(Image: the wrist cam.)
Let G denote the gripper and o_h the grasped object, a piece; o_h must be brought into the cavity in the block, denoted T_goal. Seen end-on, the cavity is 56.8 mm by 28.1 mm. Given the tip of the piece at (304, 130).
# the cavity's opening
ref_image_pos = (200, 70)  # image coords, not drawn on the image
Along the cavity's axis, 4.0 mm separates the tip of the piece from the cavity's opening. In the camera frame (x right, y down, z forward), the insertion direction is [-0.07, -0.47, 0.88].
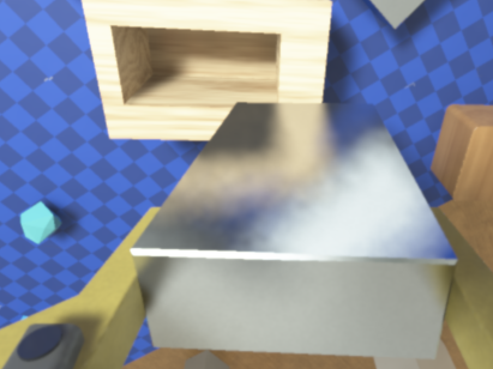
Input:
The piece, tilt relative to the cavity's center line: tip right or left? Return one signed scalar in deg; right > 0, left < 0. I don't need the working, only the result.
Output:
7

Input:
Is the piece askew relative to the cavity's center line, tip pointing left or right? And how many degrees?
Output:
right, 7°

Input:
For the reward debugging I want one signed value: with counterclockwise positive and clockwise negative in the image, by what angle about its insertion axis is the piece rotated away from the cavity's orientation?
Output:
3°

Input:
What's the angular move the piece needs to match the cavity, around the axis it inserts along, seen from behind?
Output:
3 degrees clockwise

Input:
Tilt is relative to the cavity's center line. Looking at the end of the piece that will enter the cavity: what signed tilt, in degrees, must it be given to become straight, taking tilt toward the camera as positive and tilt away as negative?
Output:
4°

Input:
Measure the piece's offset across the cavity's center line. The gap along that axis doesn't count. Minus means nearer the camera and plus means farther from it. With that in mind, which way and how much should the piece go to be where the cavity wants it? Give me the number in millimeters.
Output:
-18.1 mm

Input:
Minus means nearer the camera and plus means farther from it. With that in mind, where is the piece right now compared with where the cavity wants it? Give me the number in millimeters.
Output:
+18.1 mm
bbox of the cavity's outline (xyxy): [109, 25, 281, 109]
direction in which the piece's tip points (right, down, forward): [0.05, -0.40, 0.92]
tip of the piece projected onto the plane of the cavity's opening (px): (303, 125)
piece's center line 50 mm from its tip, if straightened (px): (322, 210)
